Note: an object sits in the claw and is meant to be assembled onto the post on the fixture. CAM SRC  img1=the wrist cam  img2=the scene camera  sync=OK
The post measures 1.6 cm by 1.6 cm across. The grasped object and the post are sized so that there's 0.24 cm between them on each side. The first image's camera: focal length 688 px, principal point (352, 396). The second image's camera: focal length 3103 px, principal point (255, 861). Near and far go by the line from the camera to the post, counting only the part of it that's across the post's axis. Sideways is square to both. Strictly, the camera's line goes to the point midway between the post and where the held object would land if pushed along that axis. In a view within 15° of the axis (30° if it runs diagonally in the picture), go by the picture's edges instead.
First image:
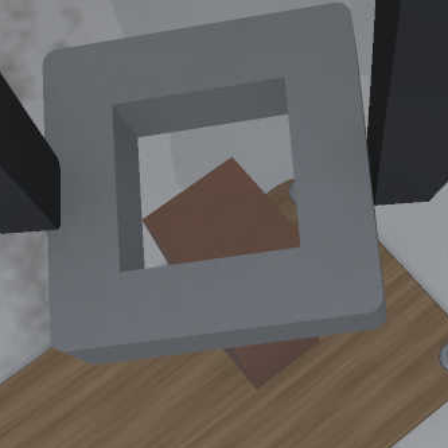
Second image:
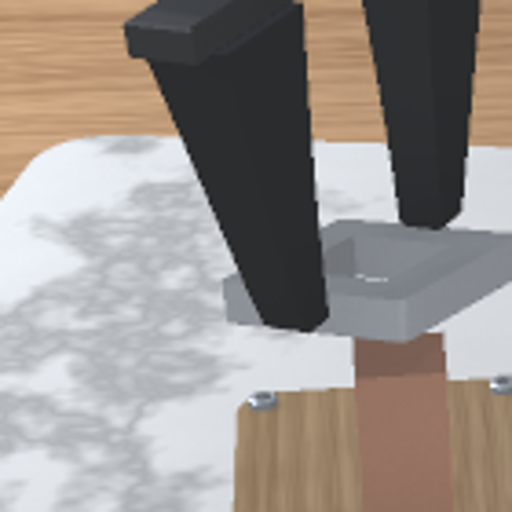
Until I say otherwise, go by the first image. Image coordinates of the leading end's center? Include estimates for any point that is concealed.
(221, 201)

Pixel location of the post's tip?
(220, 225)

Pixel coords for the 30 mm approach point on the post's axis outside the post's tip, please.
(159, 71)

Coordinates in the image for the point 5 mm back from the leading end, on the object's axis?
(209, 183)

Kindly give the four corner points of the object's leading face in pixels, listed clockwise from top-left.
(72, 88), (355, 42), (388, 328), (83, 366)

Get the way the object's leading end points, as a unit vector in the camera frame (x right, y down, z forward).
[0.10, 0.16, 0.98]

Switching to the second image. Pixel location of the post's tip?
(399, 355)

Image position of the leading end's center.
(373, 299)

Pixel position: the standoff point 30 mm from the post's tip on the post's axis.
(390, 194)

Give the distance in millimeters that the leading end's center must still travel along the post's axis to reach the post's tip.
11.0 mm

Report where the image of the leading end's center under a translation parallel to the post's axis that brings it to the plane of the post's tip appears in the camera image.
(377, 356)

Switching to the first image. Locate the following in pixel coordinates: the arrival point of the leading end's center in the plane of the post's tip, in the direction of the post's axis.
(237, 244)

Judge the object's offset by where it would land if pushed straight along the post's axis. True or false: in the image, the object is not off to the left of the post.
True

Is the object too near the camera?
Yes

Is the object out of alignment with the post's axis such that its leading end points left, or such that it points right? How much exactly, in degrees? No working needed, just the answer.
7 degrees right

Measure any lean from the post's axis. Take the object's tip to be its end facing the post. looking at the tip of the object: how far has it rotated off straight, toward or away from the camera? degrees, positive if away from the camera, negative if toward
+4°

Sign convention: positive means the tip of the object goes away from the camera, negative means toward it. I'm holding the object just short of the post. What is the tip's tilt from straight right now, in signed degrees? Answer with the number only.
4

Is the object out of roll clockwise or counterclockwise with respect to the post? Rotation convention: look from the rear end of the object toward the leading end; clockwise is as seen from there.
clockwise

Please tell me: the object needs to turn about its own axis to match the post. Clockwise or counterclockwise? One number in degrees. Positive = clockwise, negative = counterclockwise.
-34

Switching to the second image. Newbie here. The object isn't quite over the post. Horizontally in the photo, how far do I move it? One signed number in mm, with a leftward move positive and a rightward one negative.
-3.8 mm

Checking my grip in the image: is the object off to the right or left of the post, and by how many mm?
Left, 3.8 mm

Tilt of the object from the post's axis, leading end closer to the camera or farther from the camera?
closer
